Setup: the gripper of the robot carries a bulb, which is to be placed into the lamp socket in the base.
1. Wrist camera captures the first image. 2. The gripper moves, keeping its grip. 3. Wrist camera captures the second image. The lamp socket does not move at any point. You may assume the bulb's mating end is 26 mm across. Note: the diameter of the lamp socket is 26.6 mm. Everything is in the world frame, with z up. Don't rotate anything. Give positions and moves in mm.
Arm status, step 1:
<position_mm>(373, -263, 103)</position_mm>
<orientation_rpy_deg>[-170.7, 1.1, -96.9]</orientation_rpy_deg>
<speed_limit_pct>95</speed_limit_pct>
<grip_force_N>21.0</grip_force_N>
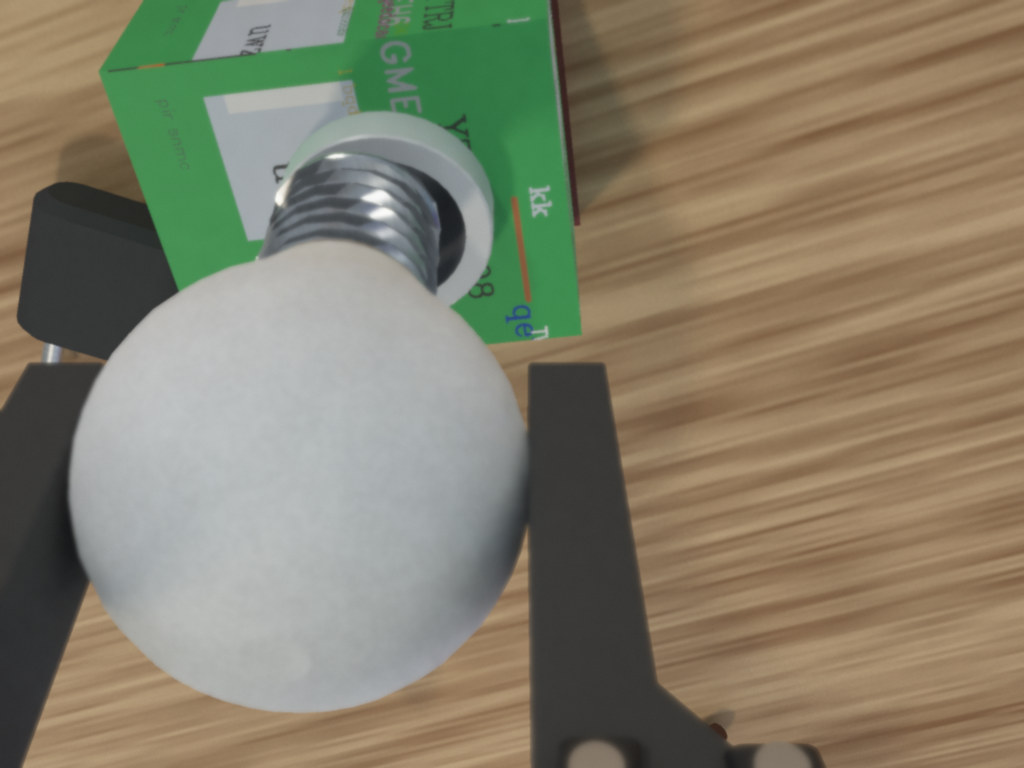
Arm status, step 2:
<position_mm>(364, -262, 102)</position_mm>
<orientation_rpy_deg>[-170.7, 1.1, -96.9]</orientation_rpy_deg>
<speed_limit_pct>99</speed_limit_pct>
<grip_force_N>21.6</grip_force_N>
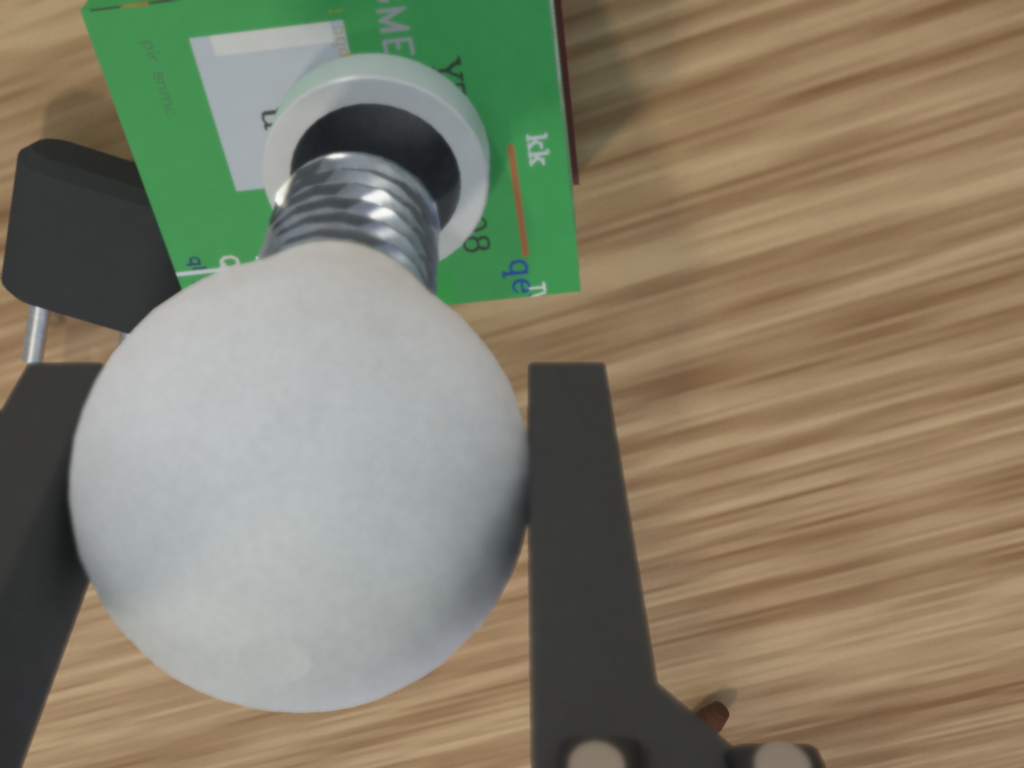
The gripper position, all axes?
(364, -262, 102)
